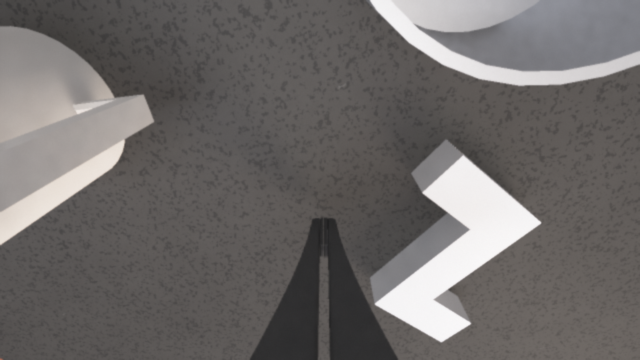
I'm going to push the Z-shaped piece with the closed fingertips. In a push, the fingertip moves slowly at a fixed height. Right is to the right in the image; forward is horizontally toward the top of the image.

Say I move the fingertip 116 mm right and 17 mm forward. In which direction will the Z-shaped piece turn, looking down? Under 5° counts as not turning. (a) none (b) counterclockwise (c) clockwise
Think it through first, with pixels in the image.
The push goes from (323, 222) to (540, 198).
In the image, it goes mostly right.
The center of mass is at (443, 254).
The push's line passes above the center of mass.
Pushing right, above the center of mass, turns it clockwise.
Answer: c

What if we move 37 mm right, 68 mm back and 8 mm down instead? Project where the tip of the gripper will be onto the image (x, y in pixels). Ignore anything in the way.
(375, 294)
